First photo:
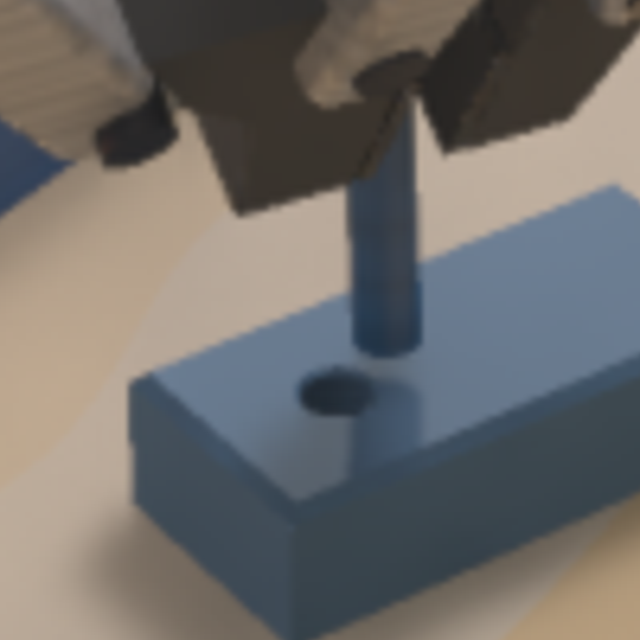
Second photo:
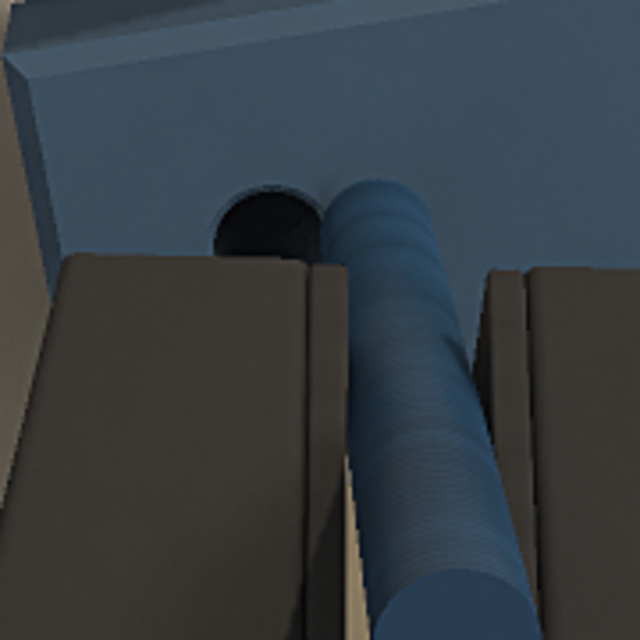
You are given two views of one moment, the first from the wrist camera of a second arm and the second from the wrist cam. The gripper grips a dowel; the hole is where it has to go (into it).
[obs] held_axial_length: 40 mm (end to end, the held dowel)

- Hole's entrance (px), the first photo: (336, 391)
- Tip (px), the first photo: (387, 338)
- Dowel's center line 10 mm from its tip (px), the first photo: (381, 200)
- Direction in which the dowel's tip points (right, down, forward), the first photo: [0.03, 0.92, 0.39]
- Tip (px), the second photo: (376, 233)
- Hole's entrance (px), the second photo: (271, 249)
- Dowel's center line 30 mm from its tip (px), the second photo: (429, 506)
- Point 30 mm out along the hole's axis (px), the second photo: (314, 553)
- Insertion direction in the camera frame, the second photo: [-0.05, -0.38, 0.92]
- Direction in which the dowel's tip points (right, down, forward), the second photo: [-0.02, -0.35, 0.94]
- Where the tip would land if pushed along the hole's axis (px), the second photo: (372, 218)
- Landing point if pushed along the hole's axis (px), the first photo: (386, 364)
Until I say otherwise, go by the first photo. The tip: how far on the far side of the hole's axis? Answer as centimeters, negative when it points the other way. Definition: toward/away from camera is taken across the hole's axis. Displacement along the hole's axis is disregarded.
0.3
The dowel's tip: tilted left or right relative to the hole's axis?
Right
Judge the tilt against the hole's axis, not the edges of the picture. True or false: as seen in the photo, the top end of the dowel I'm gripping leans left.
True
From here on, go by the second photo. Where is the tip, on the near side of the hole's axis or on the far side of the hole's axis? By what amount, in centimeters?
0.0 cm
